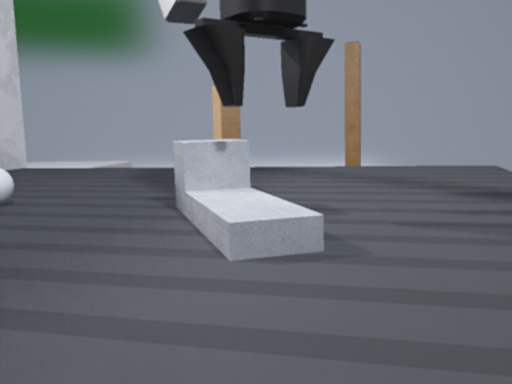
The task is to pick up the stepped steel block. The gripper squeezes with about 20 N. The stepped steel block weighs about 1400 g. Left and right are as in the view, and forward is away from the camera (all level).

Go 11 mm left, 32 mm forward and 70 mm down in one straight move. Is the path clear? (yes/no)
no
